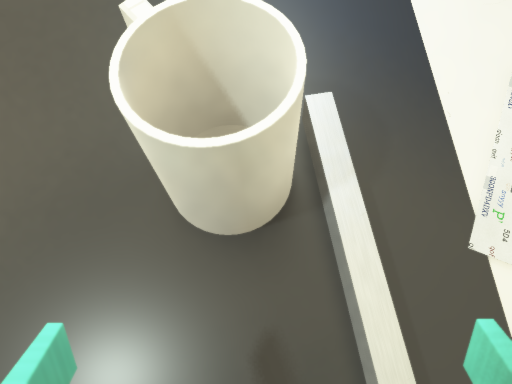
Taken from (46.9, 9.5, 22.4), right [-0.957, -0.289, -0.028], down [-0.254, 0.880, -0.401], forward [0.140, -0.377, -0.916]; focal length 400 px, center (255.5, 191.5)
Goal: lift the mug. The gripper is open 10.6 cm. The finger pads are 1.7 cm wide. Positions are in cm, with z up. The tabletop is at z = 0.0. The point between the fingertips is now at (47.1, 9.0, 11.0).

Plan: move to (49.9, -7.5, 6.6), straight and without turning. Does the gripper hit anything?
Yes.

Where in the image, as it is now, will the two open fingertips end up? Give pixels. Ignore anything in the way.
(204, 17) and (404, 12)

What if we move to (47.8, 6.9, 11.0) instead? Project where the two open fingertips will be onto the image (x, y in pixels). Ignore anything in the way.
(80, 263) and (447, 259)

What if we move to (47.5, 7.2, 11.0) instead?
(85, 279) and (459, 275)
